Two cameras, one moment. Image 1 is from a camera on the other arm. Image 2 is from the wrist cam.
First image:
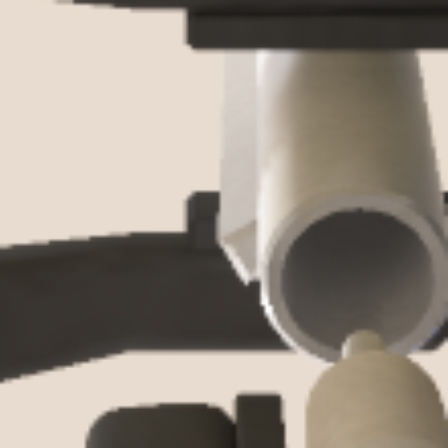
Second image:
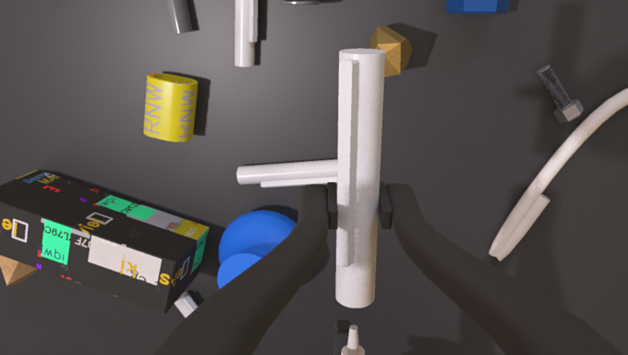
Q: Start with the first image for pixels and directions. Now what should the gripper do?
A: It's lined up and straight, so slide it straight on.
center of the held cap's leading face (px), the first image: (357, 281)
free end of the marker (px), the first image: (364, 350)
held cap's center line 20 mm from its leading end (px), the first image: (345, 142)
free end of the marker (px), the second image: (353, 327)
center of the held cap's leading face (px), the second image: (355, 297)
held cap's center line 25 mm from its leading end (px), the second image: (357, 196)
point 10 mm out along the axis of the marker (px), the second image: (354, 290)
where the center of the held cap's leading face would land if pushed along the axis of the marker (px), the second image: (354, 326)
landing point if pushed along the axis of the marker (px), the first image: (368, 346)
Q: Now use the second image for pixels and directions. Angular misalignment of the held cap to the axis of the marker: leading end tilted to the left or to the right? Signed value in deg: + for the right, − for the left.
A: 0
